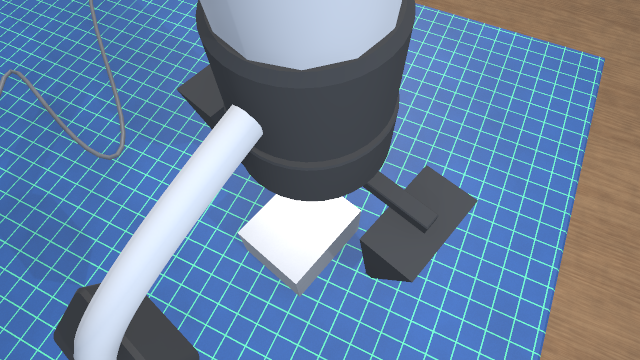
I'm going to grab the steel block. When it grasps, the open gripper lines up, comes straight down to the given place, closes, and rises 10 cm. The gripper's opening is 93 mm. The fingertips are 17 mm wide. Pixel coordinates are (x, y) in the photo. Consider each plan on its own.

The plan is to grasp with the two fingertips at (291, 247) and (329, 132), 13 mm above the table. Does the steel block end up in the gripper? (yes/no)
no

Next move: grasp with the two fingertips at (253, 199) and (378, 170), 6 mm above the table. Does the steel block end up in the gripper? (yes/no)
no

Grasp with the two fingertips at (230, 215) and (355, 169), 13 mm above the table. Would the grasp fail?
Yes

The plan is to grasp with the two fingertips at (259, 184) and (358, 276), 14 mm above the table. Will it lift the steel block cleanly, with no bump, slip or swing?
Yes

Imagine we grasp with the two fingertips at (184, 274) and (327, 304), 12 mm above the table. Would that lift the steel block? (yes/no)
no

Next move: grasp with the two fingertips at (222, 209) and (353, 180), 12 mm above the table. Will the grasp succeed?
No.

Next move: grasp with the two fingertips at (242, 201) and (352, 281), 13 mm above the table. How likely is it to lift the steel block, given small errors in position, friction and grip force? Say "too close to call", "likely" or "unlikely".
likely
